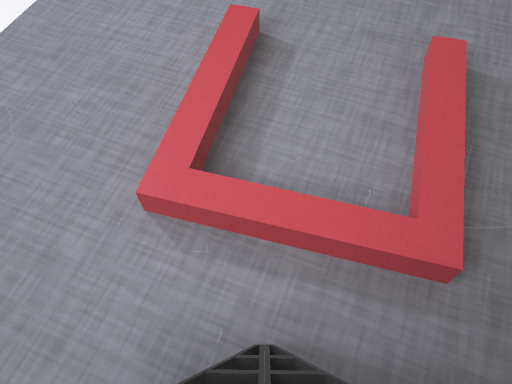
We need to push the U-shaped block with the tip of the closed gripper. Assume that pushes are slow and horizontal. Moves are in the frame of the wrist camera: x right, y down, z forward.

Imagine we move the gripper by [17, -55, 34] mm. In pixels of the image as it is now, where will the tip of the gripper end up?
[302, 190]

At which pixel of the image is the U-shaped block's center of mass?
[312, 142]

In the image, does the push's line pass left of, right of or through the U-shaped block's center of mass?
Through it

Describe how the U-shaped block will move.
It slides along with almost no turn.
